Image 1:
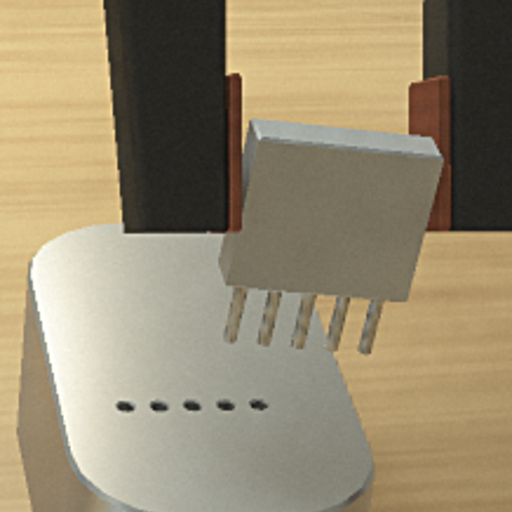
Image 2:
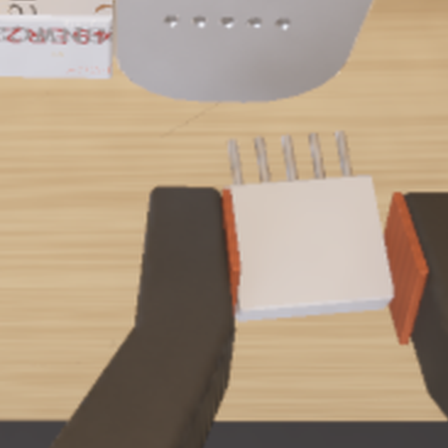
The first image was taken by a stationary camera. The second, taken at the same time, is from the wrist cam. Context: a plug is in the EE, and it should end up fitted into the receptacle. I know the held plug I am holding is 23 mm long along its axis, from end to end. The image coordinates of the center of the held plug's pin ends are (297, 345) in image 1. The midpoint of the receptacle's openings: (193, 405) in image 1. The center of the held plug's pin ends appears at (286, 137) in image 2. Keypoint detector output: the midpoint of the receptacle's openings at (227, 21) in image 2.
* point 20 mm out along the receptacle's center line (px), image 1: (210, 235)
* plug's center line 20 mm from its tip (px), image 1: (340, 167)
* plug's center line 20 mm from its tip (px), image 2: (310, 284)
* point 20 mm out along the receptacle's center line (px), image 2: (230, 168)
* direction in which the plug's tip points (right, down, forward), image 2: [-0.10, -0.93, 0.35]
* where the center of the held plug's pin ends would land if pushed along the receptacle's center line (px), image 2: (282, 56)
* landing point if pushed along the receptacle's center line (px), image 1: (284, 445)
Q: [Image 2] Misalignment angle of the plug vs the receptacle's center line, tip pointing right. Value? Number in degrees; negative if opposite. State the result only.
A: -6
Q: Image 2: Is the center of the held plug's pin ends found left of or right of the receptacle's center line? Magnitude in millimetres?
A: right, 6.9 mm
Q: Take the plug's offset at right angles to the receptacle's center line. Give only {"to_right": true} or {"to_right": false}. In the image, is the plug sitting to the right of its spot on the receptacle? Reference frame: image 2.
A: {"to_right": true}
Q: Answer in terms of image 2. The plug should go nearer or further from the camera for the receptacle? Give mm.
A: Nearer, 8.9 mm.
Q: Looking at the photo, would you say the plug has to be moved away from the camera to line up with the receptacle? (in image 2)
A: No
